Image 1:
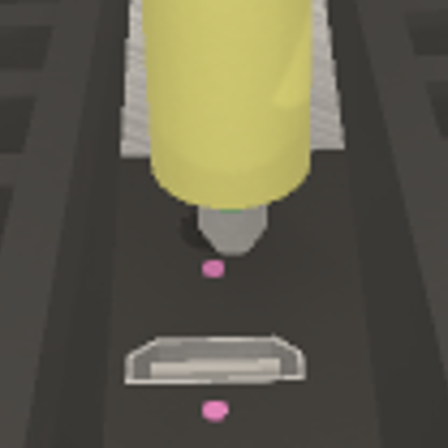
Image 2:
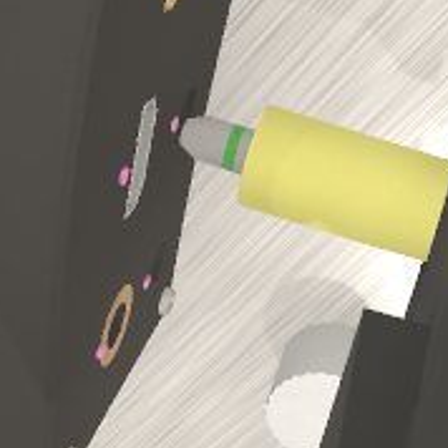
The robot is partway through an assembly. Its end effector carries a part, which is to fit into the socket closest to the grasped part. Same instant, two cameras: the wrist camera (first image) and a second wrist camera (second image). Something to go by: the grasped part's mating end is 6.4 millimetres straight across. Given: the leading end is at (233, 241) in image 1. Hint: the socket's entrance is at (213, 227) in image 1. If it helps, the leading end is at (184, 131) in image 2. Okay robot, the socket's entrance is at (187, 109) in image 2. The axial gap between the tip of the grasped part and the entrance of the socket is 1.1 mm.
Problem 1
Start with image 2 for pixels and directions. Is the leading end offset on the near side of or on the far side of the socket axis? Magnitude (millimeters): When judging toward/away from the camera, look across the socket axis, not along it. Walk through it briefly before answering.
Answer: Image 2: leading end at (184, 131), socket at (187, 109)
Image 1: leading end at (233, 241), socket at (213, 227)
Let g be the gap along the axis, d the offset away from image 2's camera, and s the offset downward in image 2
s ≈ 3.1 mm
In image 2 it looks 0.5 mm out along the axis: 0.97 g + 0.22 d = 0.5
In image 1 it looks -1.5 mm out along the axis: 0.76 g + 0.6 d - 0.27 s = -1.5
Solving: g = 1.1 mm, d = -2.5 mm
Final answer: 2.5 mm to the near side

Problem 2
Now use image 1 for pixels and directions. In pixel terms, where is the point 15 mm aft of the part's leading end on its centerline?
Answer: (229, 119)

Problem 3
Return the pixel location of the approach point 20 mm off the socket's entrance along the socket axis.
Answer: (206, 62)

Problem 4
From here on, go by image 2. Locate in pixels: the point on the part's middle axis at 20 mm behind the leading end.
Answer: (322, 175)

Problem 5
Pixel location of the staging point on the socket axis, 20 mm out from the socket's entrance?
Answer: (322, 151)

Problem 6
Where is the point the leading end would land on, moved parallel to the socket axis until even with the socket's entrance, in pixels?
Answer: (177, 129)

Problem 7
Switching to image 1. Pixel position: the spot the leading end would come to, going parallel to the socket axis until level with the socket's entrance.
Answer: (233, 249)
